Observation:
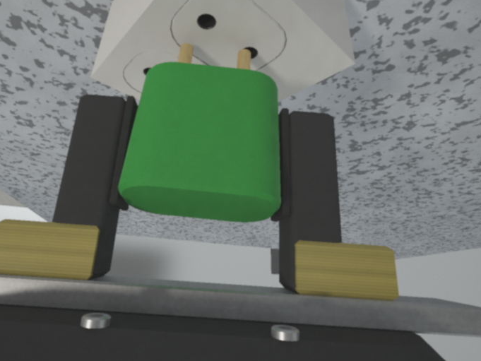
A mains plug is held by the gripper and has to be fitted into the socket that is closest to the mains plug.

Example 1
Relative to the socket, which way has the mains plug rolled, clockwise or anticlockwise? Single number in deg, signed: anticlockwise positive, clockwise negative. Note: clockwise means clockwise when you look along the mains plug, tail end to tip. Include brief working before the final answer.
Across its tip, its midline runs from (180, 46) to (250, 53)
Matched to the socket, that would run from (187, 29) to (240, 68)
So it's rolled about 38° anticlockwise
Answer: 38

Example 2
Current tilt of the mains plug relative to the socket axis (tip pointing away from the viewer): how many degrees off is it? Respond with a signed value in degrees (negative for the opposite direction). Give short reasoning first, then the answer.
Tip at (215, 50)
50 mm back along its center line: (200, 191)
If it were straight, that would be at (205, 195)
The difference has a component of 3.4 px toward the viewer
At about 1.19 px/mm, that's 3.4 / 1.19 = 2.9 mm
Its tail end leans asin(2.9 / 50) = 3° that way, so its tip points away from the viewer
Answer: 3

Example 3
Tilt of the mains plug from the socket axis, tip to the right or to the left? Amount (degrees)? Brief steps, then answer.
Tip at (215, 50)
50 mm back along its center line: (200, 191)
If it were straight, that would be at (205, 195)
The difference has a component of 4.9 px to the left
At about 3.89 px/mm, that's 4.9 / 3.89 = 1.3 mm
Its tail end leans asin(1.3 / 50) = 1° that way, so its tip points to the right
Answer: right, 1 degree

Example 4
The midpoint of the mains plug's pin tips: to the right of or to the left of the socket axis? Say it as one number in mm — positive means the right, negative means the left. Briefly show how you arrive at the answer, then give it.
Tip at (215, 50), socket at (229, 38)
Gap along the axis ≈ 1.9 mm
Pushed straight in, it lands at (216, 45)
Its miss has a component of 12.5 px to the left
Scale that way ≈ 3.04 px/mm
Offset = 12.5 / 3.04 = 4.1 mm
Answer: -4.1

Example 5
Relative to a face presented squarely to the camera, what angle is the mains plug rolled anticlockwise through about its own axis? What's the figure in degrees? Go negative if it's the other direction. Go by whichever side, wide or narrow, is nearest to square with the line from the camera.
1

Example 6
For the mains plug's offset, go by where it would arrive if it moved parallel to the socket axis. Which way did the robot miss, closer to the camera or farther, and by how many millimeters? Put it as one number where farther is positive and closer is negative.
+3.5 mm

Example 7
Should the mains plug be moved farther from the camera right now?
No

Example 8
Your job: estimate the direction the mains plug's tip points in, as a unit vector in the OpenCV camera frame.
[0.08, -0.87, 0.48]

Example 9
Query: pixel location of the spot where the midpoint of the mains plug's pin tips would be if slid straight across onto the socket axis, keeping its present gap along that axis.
(228, 42)
